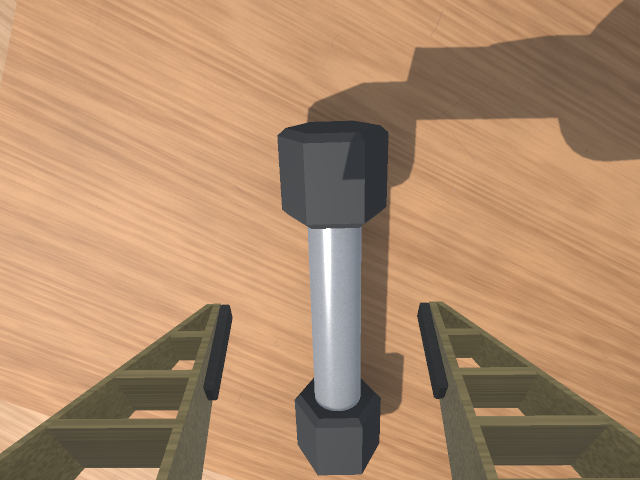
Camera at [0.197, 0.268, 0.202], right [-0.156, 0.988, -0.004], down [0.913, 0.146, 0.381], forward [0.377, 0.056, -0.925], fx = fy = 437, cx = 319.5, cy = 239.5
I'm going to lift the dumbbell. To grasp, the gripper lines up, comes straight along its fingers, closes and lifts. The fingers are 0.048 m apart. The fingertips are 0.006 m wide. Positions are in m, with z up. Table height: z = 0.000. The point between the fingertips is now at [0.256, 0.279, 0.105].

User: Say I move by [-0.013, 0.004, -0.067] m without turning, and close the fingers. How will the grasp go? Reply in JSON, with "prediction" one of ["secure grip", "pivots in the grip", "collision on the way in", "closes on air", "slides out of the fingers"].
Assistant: {"prediction": "slides out of the fingers"}

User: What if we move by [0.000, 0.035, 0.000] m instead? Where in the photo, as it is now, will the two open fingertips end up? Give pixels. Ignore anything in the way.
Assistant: [365, 328] and [549, 326]

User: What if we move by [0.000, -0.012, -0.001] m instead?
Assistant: [187, 302] and [373, 300]

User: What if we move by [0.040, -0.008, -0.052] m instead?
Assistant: [228, 325] and [348, 324]

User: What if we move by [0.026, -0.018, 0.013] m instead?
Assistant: [142, 416] and [334, 415]

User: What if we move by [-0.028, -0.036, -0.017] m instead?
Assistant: [115, 167] and [296, 165]

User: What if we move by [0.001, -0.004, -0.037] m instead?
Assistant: [240, 253] and [382, 252]

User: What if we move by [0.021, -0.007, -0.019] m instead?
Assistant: [215, 333] and [367, 332]
